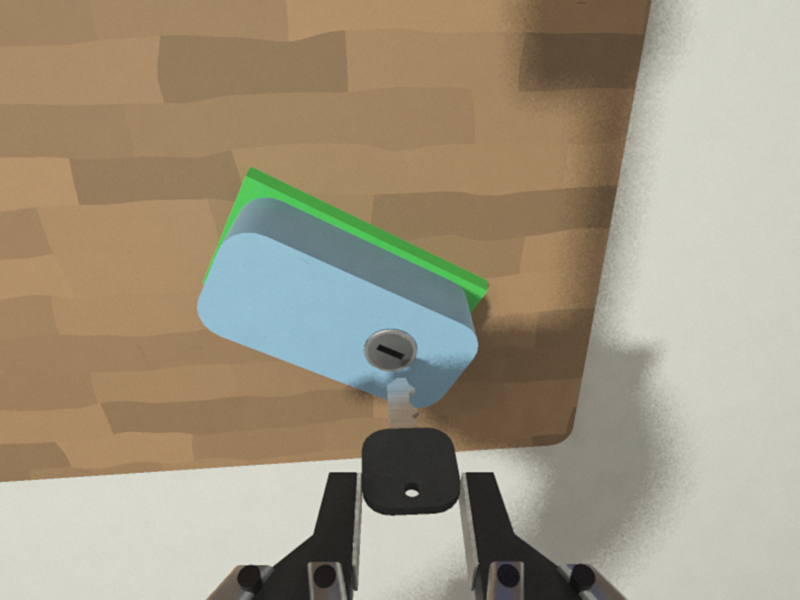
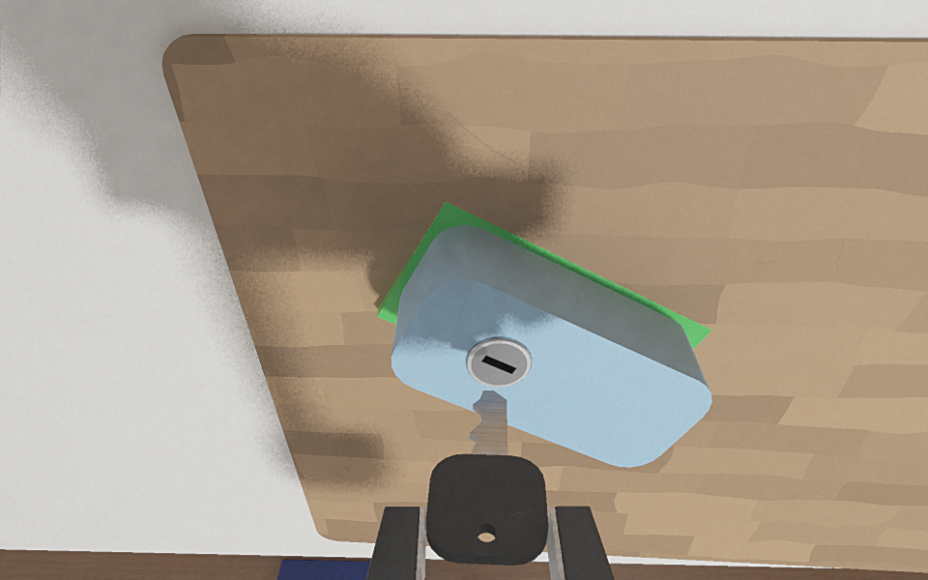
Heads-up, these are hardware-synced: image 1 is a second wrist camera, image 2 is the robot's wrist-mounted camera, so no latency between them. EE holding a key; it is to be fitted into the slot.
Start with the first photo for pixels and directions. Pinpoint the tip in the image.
(401, 380)

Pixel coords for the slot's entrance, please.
(390, 352)

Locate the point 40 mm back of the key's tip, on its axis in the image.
(411, 491)

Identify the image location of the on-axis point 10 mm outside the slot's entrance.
(391, 372)

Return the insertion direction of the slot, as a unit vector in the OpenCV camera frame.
[-0.02, -0.54, 0.84]

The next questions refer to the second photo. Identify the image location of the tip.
(488, 393)

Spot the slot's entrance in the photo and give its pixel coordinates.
(499, 364)

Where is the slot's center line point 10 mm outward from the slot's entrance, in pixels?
(500, 391)

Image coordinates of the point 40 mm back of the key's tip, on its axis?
(486, 535)

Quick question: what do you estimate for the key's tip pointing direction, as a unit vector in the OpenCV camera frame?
[0.04, -0.58, 0.82]

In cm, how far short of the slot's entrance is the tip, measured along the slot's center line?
1.2 cm

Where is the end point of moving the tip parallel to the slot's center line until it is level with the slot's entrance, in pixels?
(487, 360)

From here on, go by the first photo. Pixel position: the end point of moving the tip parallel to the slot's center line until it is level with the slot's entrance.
(399, 355)

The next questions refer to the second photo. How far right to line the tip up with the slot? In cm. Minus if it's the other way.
0.3

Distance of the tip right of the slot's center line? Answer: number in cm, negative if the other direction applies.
-0.3

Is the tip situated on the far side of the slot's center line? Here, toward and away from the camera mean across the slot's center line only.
no

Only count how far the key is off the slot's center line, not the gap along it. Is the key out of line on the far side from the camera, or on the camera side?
On the camera side, 2 mm.

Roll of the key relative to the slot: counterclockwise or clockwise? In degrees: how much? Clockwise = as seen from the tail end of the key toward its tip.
counterclockwise, 28.2°

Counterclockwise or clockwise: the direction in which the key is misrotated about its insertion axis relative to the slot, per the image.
counterclockwise

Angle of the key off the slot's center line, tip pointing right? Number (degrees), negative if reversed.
1.8

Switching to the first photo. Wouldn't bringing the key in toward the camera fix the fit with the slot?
Yes
